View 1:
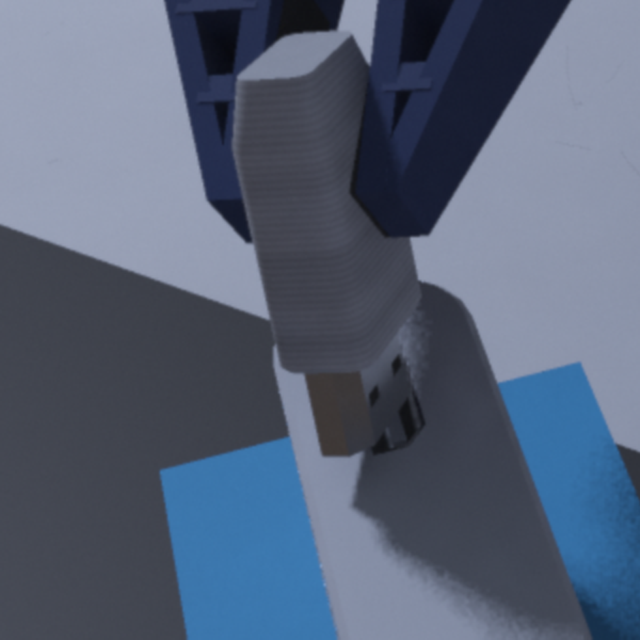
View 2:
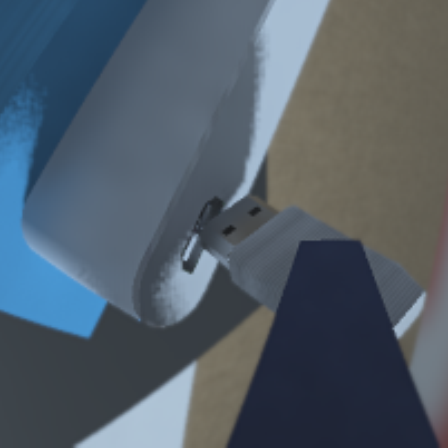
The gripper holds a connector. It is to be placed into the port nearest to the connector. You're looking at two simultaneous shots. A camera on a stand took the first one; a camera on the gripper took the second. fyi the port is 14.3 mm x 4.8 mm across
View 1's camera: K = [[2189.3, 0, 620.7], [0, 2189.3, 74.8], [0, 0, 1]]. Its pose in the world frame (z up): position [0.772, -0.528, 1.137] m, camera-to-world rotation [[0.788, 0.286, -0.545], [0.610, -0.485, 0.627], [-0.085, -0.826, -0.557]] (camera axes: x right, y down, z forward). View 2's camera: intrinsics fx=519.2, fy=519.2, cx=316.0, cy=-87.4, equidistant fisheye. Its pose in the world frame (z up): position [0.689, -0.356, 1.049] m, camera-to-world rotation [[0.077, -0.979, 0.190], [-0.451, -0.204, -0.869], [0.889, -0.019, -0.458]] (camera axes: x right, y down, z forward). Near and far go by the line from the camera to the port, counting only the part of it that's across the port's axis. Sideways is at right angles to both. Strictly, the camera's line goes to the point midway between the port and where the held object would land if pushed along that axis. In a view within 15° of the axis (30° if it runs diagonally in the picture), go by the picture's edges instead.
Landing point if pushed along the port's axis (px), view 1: [374, 436]
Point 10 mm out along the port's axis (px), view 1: [371, 318]
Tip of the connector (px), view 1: [371, 421]
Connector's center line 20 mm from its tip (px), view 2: [313, 276]
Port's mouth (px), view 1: [387, 397]
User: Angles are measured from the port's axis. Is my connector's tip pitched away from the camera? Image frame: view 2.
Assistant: Yes.
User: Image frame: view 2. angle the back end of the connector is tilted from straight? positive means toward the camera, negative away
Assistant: +2°
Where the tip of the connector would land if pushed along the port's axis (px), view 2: [217, 213]
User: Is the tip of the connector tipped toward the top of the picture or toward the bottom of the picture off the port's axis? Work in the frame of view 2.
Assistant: Up
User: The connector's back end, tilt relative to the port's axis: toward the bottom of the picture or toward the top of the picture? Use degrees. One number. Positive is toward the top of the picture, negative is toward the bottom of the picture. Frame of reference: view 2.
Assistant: -16
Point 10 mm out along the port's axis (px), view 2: [248, 251]
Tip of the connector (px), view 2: [226, 216]
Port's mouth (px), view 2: [200, 234]
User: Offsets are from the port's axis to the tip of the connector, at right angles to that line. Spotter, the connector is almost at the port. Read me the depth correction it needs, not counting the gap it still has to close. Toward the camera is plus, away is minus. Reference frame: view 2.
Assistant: +2.8 mm
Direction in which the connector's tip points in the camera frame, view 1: [0.15, 0.94, 0.32]
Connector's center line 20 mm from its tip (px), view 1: [331, 226]
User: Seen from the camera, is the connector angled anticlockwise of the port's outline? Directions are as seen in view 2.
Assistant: No
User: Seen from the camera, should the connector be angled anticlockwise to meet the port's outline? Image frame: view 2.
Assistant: Yes
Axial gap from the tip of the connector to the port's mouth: 2.0 mm
